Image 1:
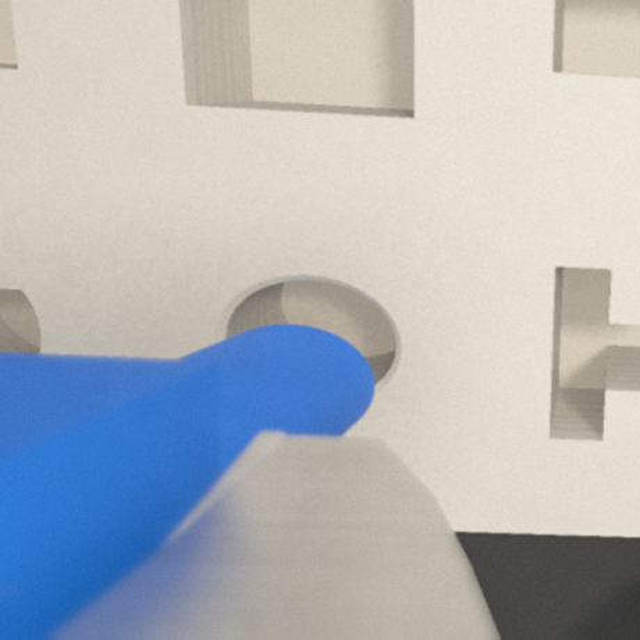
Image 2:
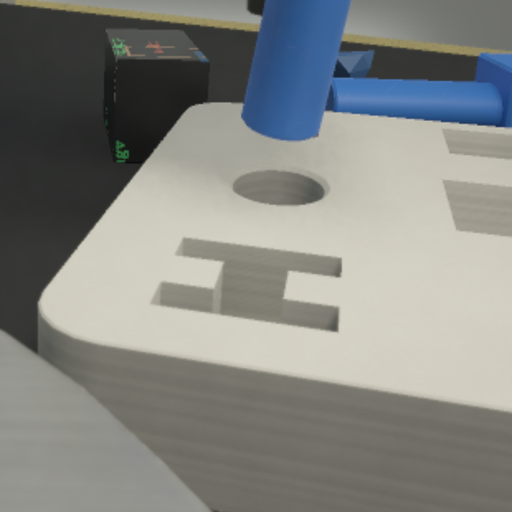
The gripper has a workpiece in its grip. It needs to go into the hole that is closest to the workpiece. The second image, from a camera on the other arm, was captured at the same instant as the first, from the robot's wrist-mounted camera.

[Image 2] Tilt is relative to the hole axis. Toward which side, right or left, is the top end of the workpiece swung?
right

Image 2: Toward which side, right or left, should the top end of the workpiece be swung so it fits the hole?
left

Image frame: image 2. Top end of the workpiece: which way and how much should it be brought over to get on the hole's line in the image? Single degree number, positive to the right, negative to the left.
-7°

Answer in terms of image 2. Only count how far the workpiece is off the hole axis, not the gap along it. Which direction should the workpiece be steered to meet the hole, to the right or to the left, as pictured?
It should be steered to the right.

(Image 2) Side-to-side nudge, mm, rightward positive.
1 mm

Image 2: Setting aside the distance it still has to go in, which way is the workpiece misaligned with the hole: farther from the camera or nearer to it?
Nearer

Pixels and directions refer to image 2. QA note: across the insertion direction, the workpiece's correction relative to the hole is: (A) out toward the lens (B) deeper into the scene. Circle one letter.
B
